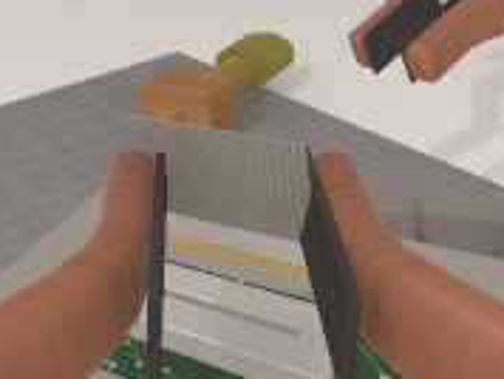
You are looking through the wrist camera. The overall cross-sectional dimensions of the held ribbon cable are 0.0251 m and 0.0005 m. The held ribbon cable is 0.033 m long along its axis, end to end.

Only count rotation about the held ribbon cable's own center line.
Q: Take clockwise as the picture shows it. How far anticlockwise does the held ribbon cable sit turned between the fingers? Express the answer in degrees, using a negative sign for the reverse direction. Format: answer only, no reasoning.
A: -22
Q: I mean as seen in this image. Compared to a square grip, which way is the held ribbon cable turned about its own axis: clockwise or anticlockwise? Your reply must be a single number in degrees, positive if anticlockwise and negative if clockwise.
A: -22
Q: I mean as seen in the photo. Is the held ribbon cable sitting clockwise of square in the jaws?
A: yes
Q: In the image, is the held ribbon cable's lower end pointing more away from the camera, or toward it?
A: away
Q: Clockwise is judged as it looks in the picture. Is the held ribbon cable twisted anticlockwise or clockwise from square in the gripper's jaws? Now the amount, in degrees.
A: clockwise, 22 degrees
